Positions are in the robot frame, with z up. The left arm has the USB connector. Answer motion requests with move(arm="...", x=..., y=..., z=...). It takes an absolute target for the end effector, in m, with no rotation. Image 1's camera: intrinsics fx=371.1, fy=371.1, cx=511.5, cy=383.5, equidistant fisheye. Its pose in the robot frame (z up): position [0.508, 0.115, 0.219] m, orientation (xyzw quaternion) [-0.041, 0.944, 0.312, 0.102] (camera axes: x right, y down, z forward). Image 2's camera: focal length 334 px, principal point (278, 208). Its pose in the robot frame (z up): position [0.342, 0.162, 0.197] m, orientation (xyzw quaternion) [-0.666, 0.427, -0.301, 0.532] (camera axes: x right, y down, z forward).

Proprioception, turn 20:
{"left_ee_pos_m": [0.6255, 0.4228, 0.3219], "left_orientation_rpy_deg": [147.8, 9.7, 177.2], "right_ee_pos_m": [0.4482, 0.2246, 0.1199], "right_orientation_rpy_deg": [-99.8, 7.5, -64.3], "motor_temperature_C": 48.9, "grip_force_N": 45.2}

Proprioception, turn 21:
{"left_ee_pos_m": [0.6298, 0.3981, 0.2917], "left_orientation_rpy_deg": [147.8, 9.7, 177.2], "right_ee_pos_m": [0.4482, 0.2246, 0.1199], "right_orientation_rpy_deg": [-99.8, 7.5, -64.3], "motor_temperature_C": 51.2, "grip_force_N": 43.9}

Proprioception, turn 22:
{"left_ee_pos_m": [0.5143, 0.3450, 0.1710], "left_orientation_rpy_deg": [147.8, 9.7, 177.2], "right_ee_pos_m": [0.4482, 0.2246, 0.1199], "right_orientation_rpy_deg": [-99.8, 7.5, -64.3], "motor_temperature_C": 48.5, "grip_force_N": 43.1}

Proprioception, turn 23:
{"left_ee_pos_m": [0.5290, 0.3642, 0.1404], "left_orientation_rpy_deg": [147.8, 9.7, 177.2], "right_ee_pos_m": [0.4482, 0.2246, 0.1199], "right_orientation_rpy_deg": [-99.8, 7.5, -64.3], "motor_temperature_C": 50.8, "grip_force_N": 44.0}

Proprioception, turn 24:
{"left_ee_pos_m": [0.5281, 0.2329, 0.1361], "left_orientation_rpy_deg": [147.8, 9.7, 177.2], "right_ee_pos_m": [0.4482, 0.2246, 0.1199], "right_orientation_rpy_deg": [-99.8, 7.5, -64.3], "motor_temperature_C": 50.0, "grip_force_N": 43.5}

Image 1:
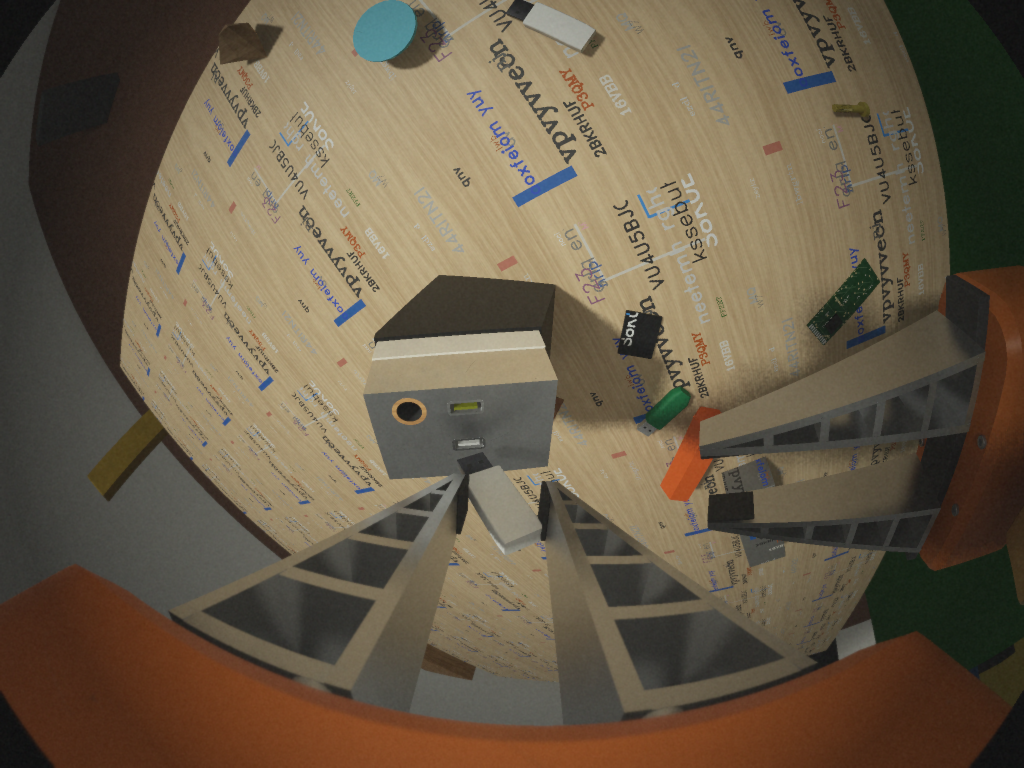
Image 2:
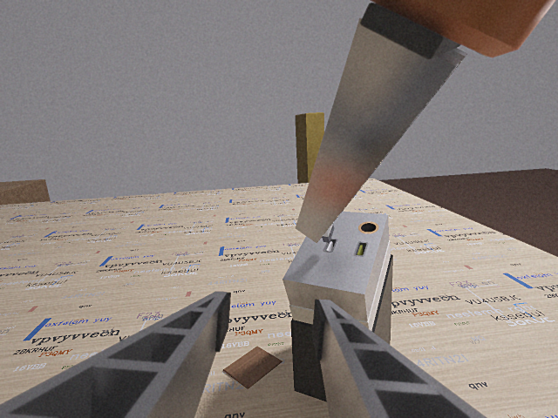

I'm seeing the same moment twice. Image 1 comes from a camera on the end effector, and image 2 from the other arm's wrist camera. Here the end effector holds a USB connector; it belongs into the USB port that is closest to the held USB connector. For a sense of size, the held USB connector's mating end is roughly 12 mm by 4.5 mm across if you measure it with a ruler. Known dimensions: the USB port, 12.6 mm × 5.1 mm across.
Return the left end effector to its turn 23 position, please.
move(arm="left", x=0.5290, y=0.3642, z=0.1404)
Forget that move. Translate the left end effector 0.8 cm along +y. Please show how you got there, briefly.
Now at [0.5281, 0.2329, 0.1361]
Move by [0.0000, 0.0080, 0.0000]
x: 0.5281 + 0.0000 = 0.5281
y: 0.2329 + 0.0080 = 0.2409
z: 0.1361 + 0.0000 = 0.1361
So: move(arm="left", x=0.5281, y=0.2409, z=0.1361)
